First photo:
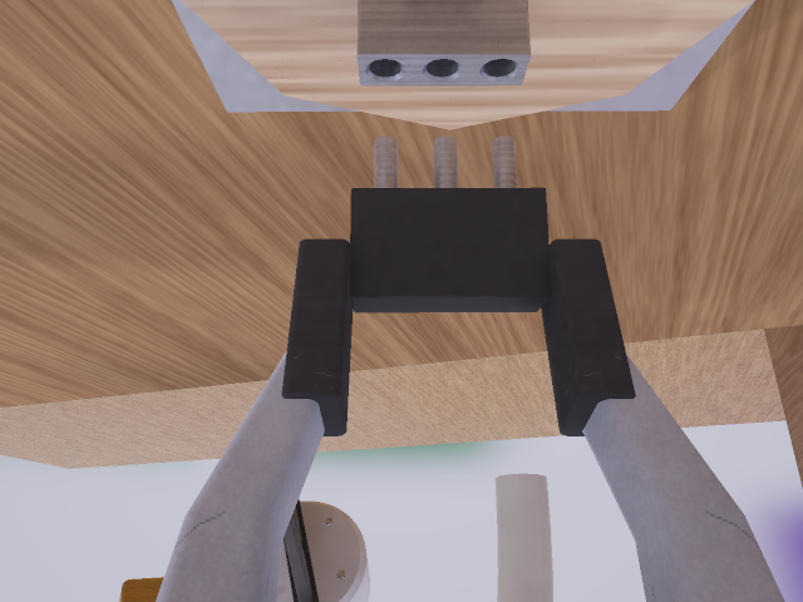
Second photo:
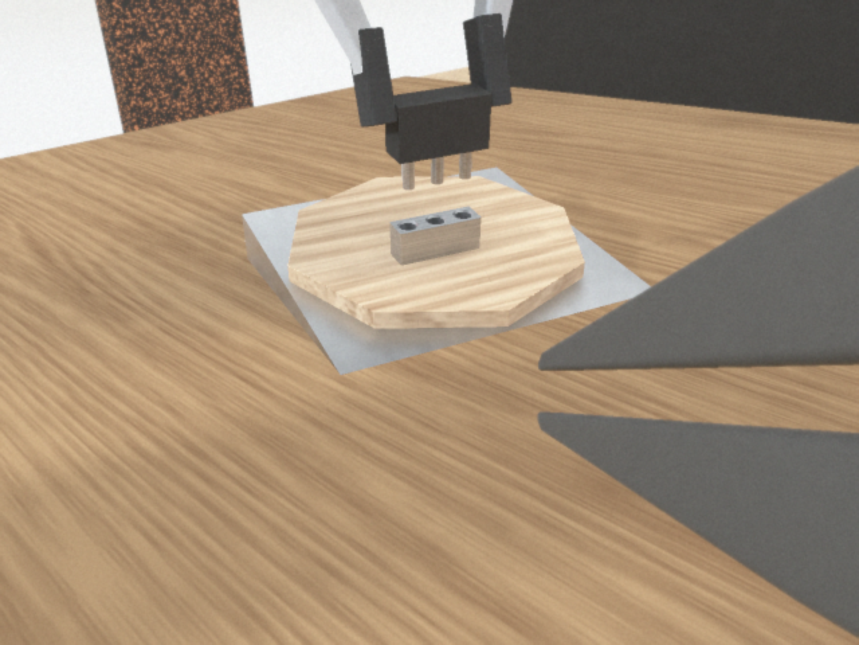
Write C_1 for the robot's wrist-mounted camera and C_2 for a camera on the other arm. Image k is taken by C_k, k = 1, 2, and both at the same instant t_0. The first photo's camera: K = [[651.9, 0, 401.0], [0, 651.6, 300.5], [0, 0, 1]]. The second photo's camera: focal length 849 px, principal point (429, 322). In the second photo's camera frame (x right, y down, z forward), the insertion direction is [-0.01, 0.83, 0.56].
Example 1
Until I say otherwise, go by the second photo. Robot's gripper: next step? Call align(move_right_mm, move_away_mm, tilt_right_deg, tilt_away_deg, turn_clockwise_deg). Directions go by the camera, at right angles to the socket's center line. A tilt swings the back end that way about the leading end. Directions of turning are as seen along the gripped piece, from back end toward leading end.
align(-0.3, 0.2, 0, 0, 0)
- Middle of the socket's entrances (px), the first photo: (442, 70)
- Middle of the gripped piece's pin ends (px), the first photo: (444, 141)
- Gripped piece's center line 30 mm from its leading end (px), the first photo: (447, 283)
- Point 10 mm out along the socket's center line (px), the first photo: (443, 113)
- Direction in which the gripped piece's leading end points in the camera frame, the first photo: [0.00, -0.97, 0.24]
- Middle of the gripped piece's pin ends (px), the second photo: (437, 182)
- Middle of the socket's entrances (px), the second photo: (435, 219)
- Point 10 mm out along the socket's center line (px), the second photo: (436, 196)
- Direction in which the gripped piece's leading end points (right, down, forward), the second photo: [-0.01, 0.83, 0.56]
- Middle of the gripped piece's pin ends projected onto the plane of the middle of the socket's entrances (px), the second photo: (436, 219)
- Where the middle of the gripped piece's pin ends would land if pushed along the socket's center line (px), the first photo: (443, 71)
